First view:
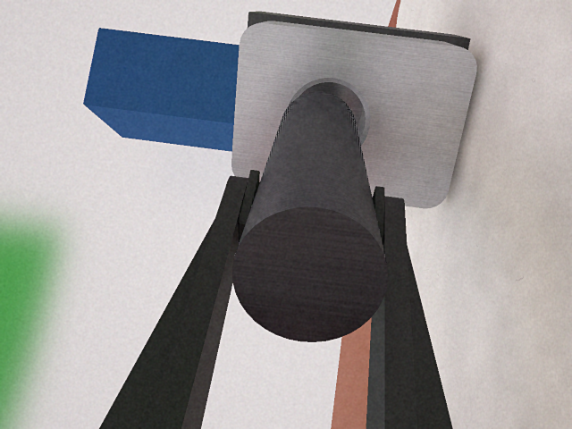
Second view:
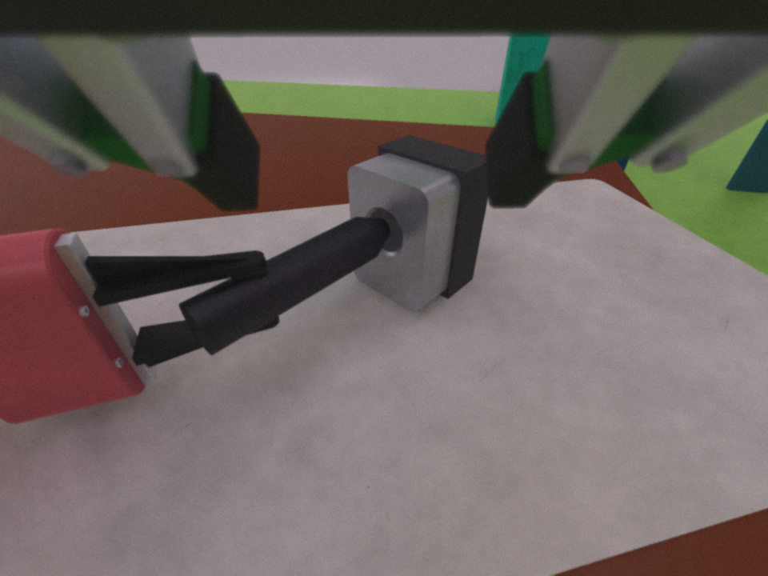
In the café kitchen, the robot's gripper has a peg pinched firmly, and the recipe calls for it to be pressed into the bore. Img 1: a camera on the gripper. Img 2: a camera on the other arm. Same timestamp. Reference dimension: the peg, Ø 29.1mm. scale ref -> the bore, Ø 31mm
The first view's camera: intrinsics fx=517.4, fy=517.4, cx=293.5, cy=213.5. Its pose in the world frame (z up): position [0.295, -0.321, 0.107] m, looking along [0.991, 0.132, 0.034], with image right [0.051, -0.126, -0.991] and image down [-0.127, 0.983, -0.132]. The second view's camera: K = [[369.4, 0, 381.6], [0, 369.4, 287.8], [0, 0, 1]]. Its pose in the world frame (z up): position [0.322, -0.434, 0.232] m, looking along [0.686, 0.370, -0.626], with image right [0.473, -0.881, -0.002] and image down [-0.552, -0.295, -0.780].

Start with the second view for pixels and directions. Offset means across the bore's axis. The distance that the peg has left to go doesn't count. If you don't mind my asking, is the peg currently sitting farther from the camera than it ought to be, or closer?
closer

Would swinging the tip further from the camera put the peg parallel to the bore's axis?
yes

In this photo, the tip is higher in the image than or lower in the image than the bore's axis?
higher

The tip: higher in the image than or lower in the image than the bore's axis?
higher

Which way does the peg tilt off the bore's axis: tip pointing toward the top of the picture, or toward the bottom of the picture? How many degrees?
up, 0.2 degrees

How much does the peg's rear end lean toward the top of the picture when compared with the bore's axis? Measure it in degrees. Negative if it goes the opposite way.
-0.2
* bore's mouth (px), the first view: [327, 121]
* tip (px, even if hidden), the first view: [318, 119]
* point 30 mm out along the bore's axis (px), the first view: [326, 138]
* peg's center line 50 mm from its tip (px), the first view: [316, 155]
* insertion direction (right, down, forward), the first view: [0.08, -0.37, 0.92]
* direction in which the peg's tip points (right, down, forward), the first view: [0.06, -0.40, 0.91]
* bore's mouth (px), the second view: [383, 232]
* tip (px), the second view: [382, 228]
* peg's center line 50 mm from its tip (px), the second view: [323, 260]
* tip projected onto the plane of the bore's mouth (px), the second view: [384, 227]
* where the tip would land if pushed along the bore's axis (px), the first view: [318, 118]

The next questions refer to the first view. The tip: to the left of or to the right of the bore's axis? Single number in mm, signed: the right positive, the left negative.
-4

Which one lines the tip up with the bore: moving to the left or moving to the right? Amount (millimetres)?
right, 4 mm
